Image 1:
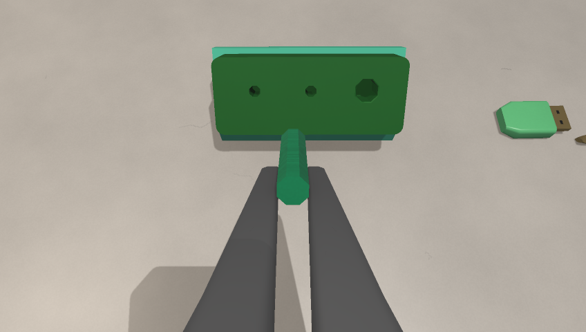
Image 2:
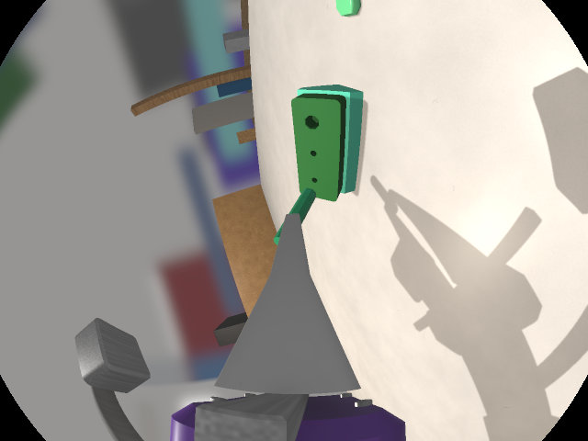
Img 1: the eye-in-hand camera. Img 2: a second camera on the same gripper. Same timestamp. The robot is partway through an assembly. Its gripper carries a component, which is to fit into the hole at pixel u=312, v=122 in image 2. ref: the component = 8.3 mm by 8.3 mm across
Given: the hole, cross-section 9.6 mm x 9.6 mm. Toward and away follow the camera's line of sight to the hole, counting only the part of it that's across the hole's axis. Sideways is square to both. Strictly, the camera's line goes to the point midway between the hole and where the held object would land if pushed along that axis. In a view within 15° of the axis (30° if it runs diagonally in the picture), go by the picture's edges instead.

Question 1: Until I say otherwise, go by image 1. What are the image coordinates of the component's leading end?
[293, 140]
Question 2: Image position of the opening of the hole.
[367, 91]
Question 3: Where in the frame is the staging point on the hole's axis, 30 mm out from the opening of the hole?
[382, 105]
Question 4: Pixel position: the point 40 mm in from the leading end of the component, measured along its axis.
[292, 190]
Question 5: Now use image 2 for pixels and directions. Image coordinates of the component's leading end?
[309, 193]
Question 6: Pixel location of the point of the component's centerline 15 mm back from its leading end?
[300, 209]
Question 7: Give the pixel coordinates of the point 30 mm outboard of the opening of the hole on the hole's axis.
[293, 139]
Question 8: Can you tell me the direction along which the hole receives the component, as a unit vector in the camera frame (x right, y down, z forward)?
[0.42, -0.68, 0.60]
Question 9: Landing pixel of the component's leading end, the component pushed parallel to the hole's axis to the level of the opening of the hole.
[327, 164]
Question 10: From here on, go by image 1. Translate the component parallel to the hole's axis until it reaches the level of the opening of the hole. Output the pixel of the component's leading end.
[293, 115]
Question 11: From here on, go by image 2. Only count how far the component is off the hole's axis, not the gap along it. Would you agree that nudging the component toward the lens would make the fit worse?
No
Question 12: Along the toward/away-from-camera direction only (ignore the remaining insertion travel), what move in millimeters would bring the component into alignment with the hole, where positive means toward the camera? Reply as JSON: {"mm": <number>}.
{"mm": 20}
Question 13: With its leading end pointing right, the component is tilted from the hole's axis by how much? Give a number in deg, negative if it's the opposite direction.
-1.3
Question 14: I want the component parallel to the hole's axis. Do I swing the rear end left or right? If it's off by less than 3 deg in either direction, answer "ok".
ok
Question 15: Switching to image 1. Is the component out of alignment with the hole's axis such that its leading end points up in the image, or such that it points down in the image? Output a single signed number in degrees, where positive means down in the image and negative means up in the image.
-1.4
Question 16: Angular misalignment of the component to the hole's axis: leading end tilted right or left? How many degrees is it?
right, 0.2 deg
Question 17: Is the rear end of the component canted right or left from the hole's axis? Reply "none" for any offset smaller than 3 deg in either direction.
none
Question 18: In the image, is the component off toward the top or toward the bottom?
Bottom
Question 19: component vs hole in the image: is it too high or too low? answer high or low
low
